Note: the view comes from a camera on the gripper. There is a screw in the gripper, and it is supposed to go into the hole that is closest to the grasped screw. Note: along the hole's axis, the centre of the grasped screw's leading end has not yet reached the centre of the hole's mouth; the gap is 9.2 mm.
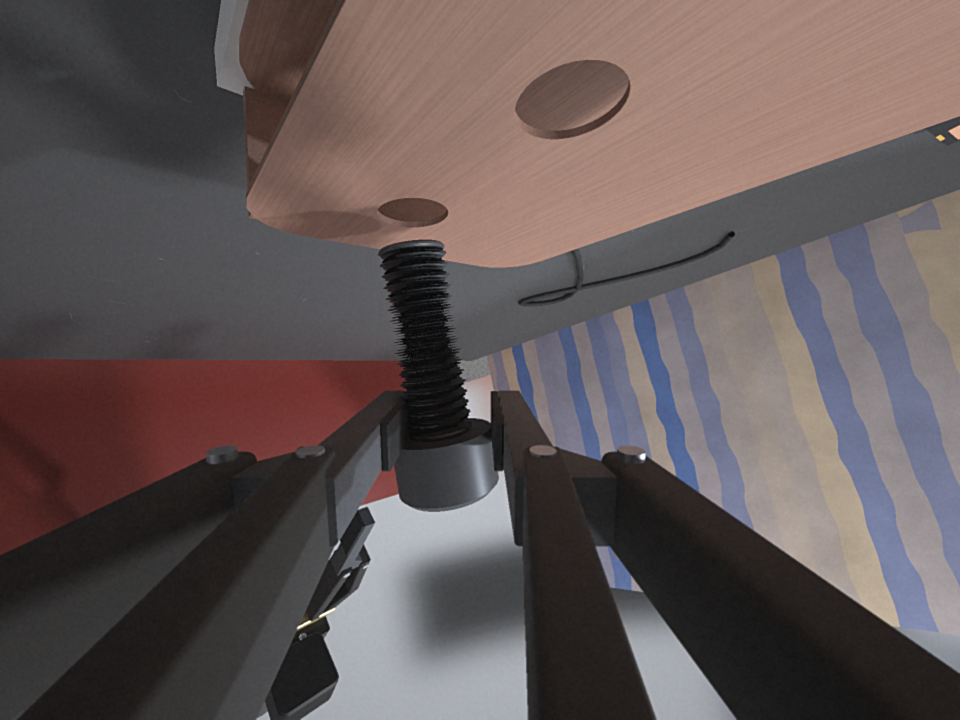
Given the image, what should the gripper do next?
Swing the screw's back end 5° left and 7° to the near side, pivoting on its tip. Shift the screw 1.1 mm right and 1.8 mm to the near side. Then slide it straight in.
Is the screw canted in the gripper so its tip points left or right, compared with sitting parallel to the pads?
left
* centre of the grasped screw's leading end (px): (411, 247)
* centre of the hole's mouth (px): (413, 213)
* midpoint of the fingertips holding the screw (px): (452, 409)
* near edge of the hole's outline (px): (412, 197)
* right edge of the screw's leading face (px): (442, 244)
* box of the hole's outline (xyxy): [376, 197, 448, 227]
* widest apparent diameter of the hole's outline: 71 px
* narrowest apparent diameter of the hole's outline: 30 px
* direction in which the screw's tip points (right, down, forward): [-0.14, -0.98, -0.09]
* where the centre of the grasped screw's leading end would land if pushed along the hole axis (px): (409, 216)
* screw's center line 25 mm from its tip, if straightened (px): (417, 332)
